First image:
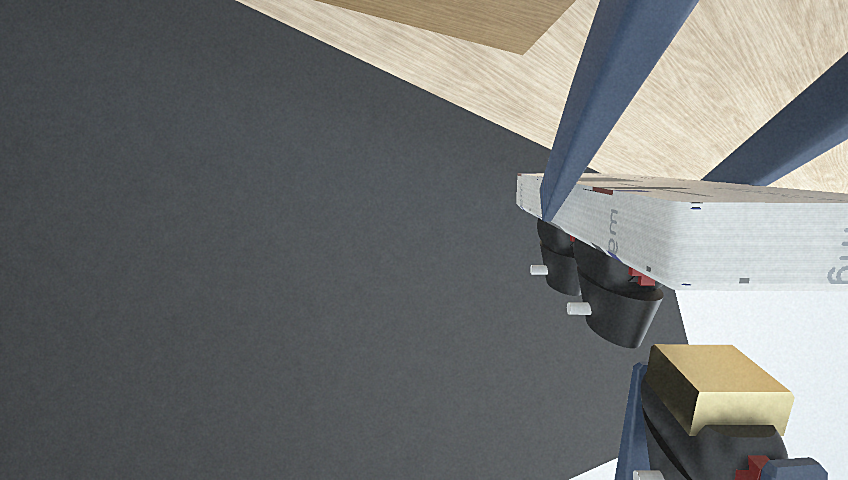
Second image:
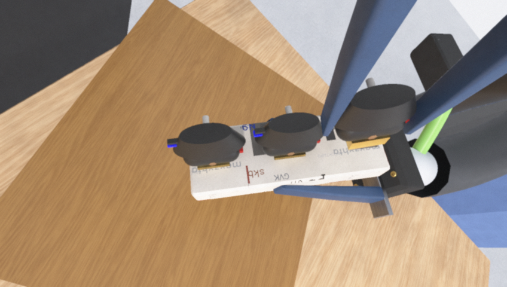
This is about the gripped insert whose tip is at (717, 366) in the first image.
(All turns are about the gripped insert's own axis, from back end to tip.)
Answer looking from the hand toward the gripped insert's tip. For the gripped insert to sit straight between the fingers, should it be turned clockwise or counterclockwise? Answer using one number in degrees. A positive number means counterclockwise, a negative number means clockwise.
-6.2

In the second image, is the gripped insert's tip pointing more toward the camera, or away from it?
Away
